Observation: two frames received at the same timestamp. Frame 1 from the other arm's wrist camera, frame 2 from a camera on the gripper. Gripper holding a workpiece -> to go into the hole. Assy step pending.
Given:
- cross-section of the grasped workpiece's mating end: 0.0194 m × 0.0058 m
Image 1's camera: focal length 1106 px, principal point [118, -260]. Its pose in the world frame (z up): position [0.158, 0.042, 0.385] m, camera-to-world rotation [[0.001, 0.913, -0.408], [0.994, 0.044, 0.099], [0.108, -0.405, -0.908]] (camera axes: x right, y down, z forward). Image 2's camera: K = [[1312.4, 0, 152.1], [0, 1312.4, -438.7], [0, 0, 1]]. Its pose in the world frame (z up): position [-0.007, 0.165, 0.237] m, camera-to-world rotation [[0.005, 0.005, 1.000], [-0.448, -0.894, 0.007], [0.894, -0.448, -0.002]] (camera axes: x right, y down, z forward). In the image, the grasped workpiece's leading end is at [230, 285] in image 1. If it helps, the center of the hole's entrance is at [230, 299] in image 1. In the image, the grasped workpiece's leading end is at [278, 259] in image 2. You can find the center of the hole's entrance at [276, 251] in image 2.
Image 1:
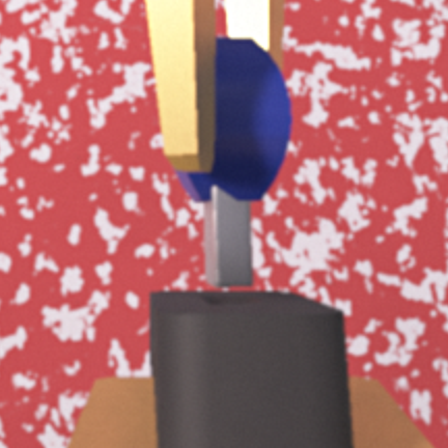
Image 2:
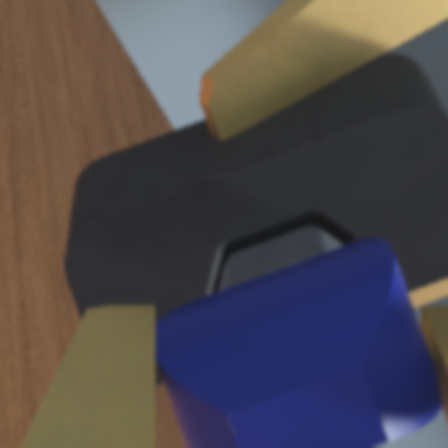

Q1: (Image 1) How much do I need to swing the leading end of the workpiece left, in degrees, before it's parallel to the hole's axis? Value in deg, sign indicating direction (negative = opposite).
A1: 0
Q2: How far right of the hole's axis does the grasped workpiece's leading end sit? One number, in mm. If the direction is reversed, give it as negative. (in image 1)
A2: 0.0
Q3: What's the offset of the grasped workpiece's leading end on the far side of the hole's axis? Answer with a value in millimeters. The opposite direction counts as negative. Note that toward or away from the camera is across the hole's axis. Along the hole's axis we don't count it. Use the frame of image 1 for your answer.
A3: 0.0
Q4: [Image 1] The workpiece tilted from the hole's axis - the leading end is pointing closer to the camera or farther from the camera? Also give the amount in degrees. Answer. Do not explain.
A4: 0 deg
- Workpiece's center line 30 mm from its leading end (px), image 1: [221, 69]
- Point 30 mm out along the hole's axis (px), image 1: [222, 81]
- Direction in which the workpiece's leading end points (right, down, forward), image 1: [0.00, 0.91, -0.41]
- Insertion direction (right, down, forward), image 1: [0.00, 0.91, -0.41]
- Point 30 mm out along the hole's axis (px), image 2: [302, 394]
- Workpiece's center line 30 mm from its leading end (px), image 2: [303, 405]
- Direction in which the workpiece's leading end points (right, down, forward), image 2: [0.00, 0.00, 1.00]
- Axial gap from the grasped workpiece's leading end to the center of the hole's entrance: 1.9 mm
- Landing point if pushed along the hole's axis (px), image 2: [276, 252]
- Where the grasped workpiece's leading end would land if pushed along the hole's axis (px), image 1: [230, 299]
